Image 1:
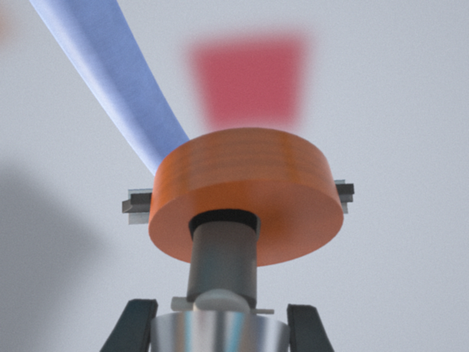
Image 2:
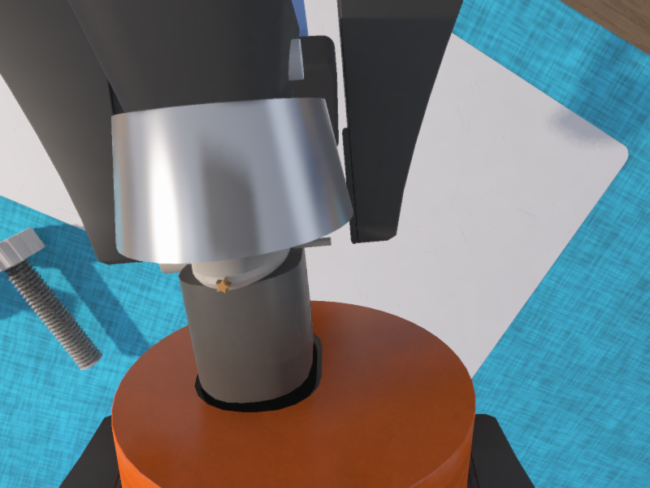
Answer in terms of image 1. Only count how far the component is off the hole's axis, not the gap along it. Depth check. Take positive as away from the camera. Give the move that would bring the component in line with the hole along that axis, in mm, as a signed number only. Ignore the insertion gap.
-2.1
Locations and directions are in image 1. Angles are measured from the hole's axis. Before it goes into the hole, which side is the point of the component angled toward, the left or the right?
It's angled toward the right.
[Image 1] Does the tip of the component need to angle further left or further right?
Further left
